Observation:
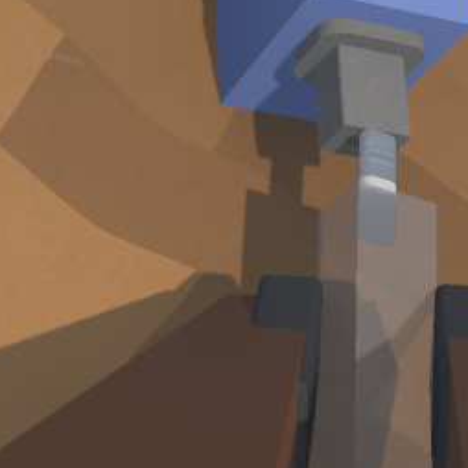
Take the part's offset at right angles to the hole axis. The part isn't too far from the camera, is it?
No, it isn't.

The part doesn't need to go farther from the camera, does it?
Yes, it does.

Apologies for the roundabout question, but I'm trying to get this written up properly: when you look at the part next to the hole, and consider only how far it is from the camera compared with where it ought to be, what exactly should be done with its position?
Move it farther from the camera

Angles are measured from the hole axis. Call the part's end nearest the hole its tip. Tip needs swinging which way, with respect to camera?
Toward the camera.

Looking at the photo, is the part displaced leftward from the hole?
No

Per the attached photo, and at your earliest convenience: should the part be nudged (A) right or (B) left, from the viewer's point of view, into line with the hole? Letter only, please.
B

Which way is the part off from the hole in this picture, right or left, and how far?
Right, 1.2 mm

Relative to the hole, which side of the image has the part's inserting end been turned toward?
Right

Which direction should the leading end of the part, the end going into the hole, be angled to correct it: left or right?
left

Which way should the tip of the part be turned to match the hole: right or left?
Left

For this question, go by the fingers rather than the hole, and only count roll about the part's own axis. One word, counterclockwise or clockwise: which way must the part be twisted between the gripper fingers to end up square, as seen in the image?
counterclockwise
